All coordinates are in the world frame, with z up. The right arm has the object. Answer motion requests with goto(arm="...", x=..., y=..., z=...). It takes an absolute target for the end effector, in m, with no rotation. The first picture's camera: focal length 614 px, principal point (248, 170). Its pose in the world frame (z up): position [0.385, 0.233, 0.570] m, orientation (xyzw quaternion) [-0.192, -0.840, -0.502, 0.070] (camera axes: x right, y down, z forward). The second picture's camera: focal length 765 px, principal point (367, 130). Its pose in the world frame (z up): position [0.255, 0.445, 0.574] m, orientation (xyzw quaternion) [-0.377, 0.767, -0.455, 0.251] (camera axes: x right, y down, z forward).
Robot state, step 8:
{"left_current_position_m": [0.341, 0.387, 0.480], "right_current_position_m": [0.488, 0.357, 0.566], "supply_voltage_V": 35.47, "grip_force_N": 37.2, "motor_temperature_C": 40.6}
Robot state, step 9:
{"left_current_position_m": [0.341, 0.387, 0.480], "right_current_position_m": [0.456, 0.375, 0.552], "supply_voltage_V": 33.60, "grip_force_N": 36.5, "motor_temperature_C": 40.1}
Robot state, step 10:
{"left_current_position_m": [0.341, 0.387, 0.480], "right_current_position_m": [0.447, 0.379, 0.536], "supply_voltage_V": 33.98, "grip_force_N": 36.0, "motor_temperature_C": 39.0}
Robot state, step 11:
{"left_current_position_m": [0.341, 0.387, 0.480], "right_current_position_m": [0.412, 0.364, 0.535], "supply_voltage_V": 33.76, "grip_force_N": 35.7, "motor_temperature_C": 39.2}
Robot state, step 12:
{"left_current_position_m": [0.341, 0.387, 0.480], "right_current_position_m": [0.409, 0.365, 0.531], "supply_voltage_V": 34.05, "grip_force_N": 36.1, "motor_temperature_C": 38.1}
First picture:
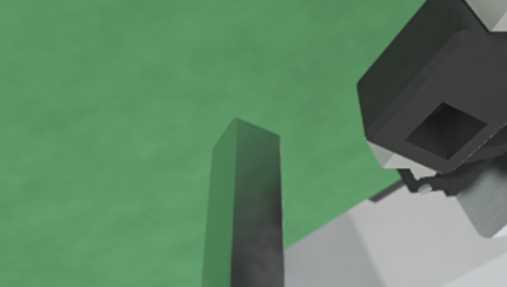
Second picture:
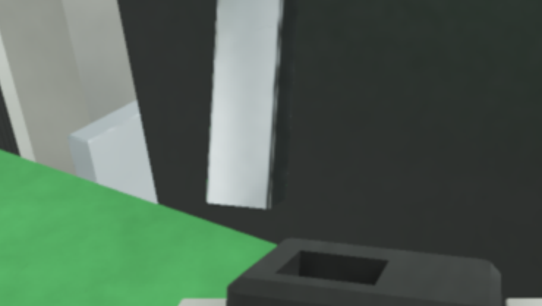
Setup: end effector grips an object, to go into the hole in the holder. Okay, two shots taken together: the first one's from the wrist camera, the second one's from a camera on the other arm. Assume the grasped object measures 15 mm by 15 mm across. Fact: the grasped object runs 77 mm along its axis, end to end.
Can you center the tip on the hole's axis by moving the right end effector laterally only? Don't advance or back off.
goto(arm="right", x=0.357, y=0.374, z=0.548)
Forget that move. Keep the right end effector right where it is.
goto(arm="right", x=0.409, y=0.365, z=0.531)
